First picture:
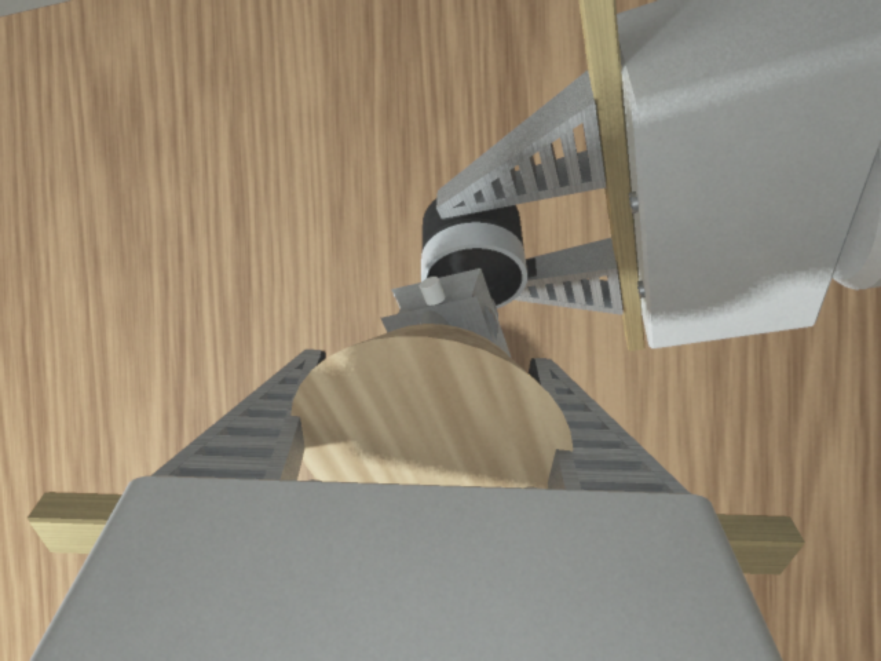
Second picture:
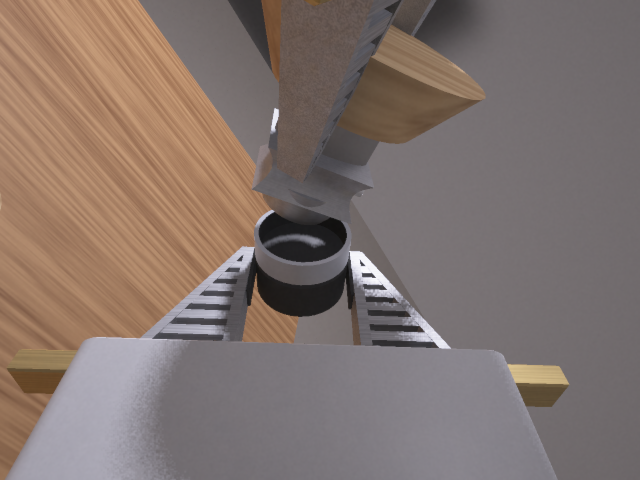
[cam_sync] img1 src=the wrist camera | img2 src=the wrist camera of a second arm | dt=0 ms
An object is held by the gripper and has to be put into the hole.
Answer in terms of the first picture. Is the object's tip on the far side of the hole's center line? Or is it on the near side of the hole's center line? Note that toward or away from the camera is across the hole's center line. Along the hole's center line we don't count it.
Far side

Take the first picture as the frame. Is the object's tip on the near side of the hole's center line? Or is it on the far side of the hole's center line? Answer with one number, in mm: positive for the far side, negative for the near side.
5

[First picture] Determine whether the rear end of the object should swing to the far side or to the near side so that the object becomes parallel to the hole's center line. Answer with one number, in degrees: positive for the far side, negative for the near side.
20

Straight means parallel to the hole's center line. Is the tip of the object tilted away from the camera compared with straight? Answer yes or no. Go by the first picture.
yes

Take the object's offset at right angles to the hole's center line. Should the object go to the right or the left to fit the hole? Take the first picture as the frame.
It should go to the right.

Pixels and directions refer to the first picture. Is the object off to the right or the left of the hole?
It's off to the left.
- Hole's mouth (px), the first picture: (474, 281)
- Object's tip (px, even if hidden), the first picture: (455, 310)
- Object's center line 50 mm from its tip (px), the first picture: (429, 444)
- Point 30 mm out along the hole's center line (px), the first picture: (478, 374)
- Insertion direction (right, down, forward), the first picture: [0.00, -0.82, 0.57]
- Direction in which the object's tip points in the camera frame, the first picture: [0.13, -0.59, 0.80]
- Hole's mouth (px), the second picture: (303, 231)
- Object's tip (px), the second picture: (295, 201)
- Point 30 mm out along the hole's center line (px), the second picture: (307, 141)
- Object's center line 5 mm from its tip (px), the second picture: (301, 188)
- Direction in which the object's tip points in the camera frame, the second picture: [-0.41, 0.71, 0.58]
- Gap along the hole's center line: 7 mm
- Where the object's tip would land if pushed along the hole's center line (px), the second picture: (294, 218)
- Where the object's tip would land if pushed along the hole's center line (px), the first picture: (455, 292)
